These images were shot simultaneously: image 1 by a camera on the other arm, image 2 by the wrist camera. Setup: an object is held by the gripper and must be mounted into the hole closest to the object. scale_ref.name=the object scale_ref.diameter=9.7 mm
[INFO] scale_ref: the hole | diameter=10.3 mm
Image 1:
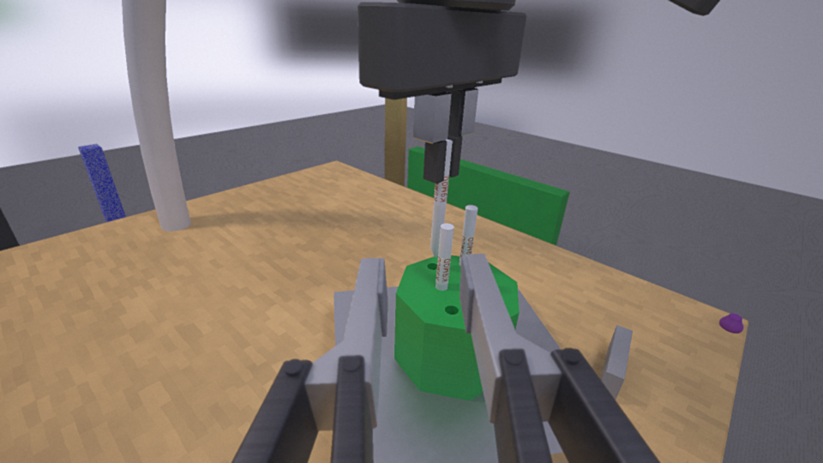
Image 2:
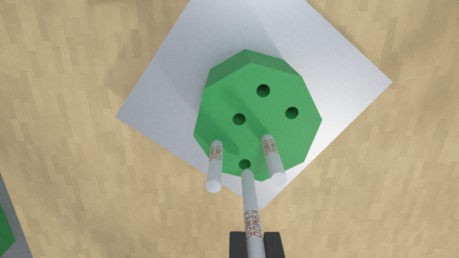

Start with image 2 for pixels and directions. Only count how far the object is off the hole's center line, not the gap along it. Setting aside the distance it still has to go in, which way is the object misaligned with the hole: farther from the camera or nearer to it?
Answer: Nearer
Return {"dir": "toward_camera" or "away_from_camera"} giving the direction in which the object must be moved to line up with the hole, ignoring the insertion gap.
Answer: {"dir": "away_from_camera"}
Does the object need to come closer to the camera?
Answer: No.
